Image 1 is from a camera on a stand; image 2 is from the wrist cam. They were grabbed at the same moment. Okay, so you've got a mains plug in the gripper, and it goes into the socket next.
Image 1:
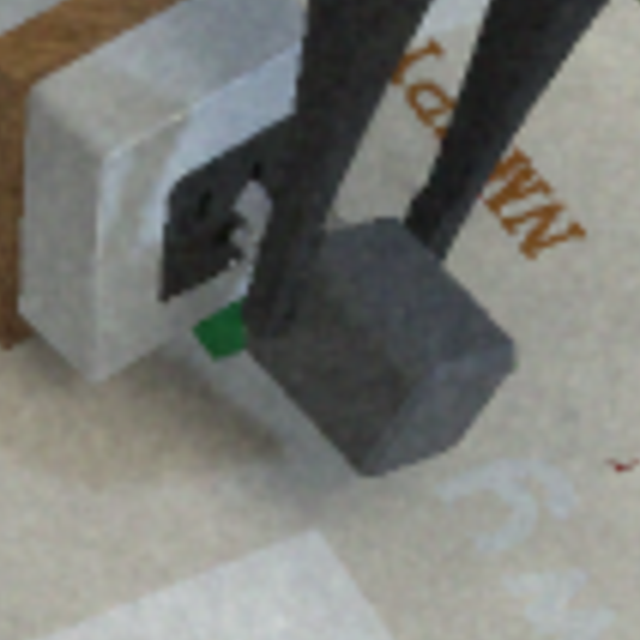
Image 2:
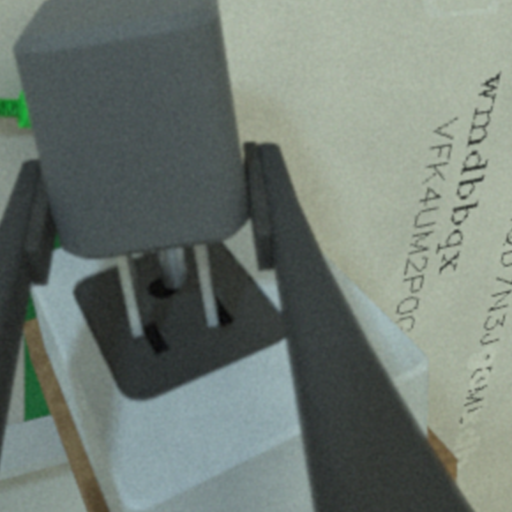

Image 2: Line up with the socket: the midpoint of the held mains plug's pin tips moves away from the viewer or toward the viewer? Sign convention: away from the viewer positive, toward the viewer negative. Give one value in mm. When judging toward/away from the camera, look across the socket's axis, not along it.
4.3
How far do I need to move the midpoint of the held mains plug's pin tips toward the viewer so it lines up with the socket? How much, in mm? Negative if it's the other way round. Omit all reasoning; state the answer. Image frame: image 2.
-4.3
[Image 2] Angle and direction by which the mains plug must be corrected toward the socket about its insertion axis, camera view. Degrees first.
24° counterclockwise
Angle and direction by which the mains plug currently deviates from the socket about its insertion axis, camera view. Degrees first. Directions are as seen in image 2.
24° clockwise
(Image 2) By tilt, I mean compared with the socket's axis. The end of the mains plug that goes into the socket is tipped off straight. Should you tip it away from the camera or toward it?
away
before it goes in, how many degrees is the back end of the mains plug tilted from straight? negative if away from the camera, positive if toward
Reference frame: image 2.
-7°
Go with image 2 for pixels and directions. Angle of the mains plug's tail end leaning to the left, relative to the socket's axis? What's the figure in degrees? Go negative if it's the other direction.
2
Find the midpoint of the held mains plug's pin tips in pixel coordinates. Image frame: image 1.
(251, 208)
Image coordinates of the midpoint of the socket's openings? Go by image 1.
(228, 210)
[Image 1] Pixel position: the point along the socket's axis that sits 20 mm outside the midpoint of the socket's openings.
(297, 275)
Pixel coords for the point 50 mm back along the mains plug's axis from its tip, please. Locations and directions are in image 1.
(425, 395)
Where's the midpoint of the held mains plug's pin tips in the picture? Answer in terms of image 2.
(176, 302)
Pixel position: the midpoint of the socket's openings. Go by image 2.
(175, 306)
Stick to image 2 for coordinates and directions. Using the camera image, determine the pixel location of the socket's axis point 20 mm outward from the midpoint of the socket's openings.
(163, 218)
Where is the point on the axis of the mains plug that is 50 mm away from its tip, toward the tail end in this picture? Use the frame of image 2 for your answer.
(124, 35)
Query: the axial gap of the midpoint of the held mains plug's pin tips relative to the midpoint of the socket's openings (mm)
4.9 mm
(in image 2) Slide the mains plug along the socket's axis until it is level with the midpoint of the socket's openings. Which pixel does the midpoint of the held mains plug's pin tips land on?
(179, 323)
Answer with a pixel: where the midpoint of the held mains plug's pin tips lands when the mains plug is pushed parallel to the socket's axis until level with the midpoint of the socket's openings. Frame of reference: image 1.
(234, 192)
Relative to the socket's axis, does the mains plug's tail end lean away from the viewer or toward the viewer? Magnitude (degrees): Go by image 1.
Away, 6 deg
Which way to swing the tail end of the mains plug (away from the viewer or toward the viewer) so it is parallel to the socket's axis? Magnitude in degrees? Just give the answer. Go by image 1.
Toward, 6 deg
